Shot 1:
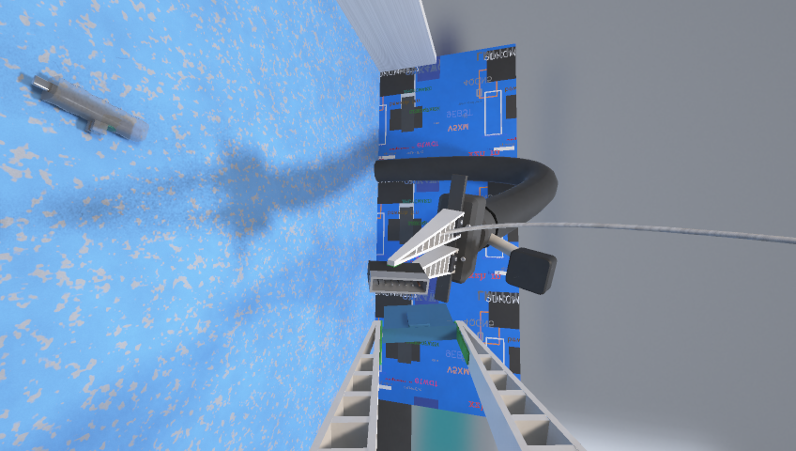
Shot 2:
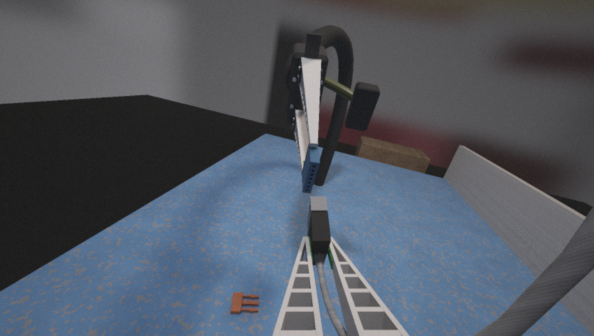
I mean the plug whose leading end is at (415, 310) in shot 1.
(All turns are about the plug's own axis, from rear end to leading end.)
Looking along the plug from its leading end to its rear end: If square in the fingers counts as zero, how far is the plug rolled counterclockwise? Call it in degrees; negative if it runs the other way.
-3.1
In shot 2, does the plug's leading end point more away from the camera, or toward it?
Toward
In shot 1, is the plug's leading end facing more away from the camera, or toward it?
Away
